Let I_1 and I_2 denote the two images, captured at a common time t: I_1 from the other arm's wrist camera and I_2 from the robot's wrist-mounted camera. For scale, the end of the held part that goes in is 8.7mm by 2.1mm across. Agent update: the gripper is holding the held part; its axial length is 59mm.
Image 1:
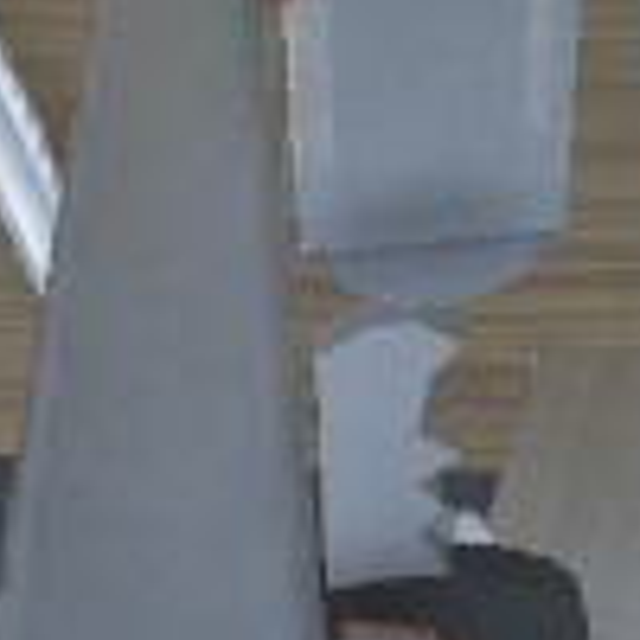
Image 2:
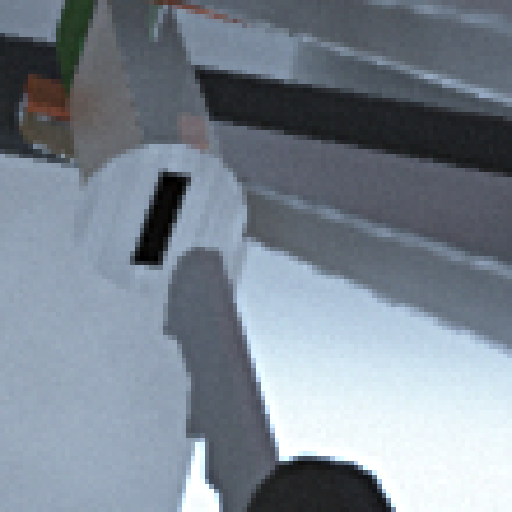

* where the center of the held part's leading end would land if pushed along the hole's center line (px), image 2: (166, 200)
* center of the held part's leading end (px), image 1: (391, 310)
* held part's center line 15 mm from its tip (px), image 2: (214, 385)
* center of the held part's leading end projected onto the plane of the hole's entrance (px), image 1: (389, 192)
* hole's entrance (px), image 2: (160, 219)
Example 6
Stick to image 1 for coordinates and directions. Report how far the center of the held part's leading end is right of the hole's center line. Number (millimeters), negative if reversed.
-2
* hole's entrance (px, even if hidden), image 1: (427, 190)
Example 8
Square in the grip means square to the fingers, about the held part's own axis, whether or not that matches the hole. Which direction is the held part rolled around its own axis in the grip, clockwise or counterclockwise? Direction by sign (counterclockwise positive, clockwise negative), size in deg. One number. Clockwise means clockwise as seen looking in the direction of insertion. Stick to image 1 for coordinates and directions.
-21
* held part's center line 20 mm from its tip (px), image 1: (392, 478)
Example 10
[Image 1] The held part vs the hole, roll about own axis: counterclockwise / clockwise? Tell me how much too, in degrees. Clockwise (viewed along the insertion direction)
1° clockwise
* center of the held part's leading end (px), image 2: (185, 274)
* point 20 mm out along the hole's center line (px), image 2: (194, 354)
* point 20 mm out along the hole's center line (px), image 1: (425, 382)
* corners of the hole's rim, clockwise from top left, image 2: (160, 169), (191, 175), (160, 268), (129, 263)
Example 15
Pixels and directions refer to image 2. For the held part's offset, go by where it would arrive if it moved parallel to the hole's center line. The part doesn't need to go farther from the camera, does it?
Yes, it does.
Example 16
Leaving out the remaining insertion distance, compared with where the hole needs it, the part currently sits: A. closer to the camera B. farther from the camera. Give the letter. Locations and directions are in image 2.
A
